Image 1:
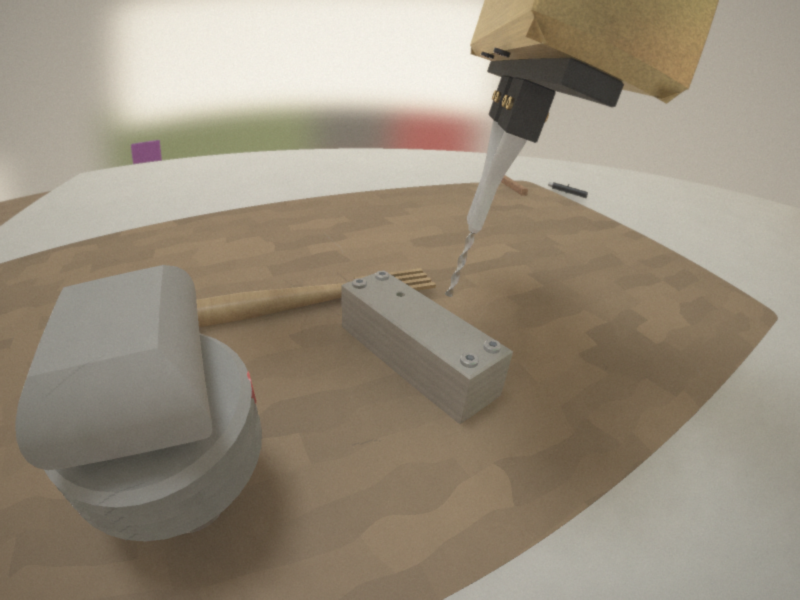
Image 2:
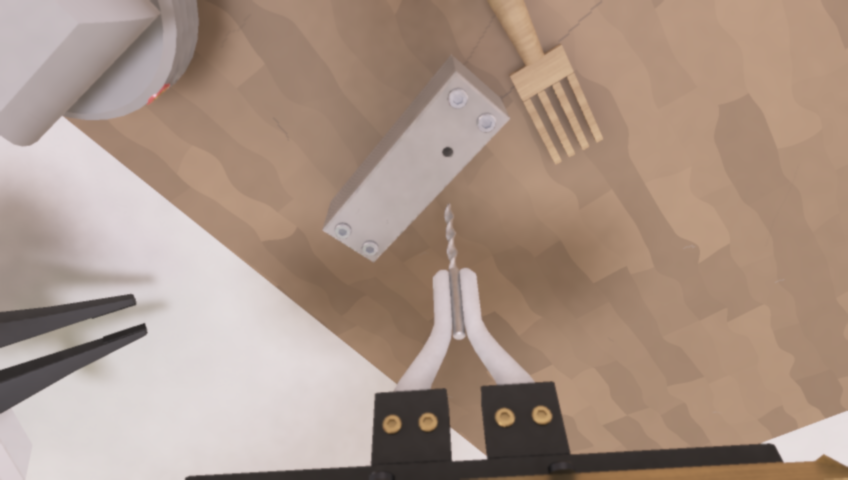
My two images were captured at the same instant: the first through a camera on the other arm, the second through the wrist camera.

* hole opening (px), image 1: (400, 294)
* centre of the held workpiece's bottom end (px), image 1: (448, 295)
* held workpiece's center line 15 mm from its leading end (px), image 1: (460, 263)
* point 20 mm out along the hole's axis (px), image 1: (403, 249)
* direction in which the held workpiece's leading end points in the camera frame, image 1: [-0.27, 0.80, 0.54]
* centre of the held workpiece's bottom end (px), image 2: (448, 207)
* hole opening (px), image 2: (447, 152)
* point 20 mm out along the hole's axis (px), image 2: (451, 180)
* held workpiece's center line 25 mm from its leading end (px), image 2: (453, 260)
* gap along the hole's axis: 2.1 mm
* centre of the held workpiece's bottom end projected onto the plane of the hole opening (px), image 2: (448, 204)
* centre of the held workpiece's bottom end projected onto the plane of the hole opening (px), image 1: (447, 299)

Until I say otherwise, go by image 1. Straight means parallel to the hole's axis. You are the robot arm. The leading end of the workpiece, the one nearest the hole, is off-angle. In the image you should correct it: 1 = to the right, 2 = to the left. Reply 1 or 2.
1

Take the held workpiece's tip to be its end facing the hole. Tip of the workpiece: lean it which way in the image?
Right

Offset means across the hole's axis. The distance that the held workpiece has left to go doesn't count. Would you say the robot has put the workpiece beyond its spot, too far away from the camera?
No

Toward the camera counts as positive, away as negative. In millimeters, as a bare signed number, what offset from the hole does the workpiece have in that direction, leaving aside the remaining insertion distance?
0.7
